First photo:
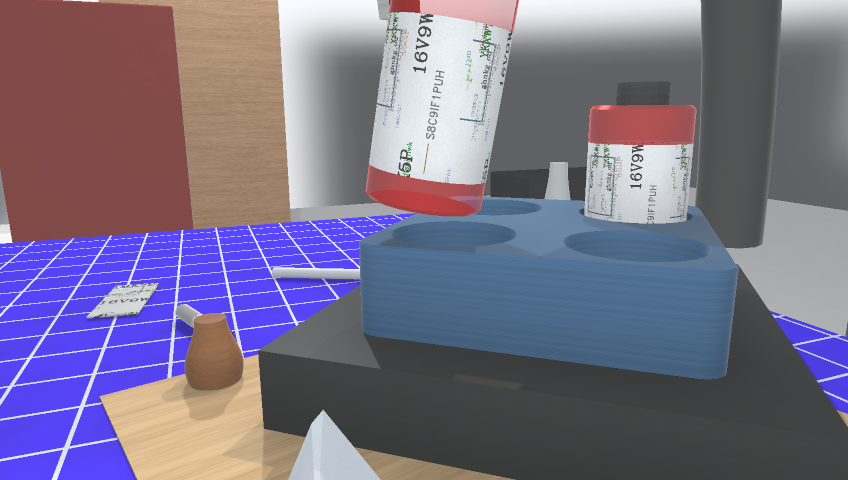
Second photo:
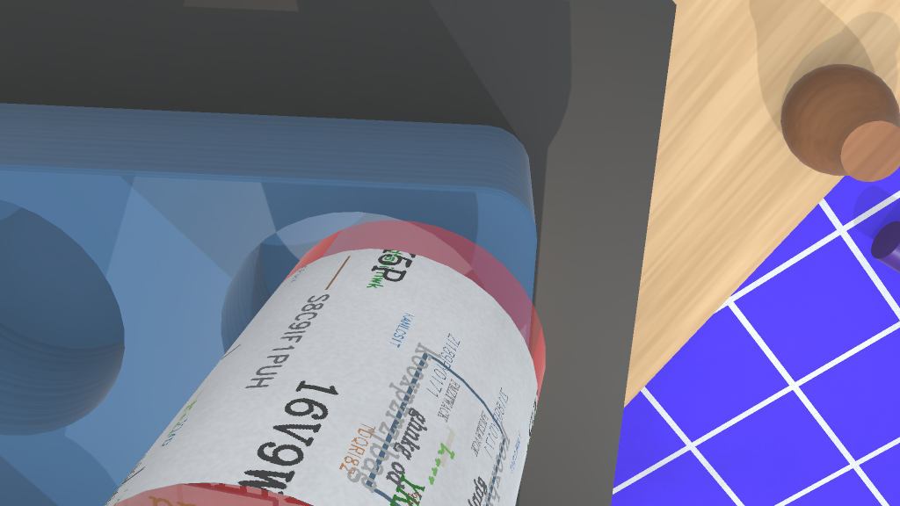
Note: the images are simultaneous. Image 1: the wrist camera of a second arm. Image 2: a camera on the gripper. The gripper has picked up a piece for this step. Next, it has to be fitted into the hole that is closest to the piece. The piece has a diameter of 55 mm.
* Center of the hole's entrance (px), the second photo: (359, 340)
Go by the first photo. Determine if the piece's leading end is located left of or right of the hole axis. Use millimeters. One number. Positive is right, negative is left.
-14.8
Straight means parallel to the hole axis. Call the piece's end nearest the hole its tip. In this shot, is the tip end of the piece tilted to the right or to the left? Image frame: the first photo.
It's tilted to the left.
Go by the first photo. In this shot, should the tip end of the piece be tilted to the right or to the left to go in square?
It should be tilted to the right.
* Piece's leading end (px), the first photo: (422, 202)
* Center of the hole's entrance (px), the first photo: (453, 232)
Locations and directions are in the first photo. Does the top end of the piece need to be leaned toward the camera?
No
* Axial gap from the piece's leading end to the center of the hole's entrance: 15.8 mm
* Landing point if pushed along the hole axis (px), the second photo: (416, 304)
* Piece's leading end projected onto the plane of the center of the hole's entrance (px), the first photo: (423, 235)
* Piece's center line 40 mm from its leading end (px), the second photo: (352, 464)
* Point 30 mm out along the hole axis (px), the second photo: (339, 418)
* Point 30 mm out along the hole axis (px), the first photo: (453, 171)
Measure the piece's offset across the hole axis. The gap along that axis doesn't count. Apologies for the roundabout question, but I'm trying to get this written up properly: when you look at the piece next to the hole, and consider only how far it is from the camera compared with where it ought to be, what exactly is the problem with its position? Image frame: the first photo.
It's too close to the camera
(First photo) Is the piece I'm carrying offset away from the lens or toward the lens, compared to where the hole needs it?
It's offset toward the lens.
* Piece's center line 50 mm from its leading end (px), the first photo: (439, 94)
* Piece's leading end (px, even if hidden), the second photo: (410, 341)
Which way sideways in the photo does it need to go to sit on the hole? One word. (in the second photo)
left
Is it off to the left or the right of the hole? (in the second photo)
right
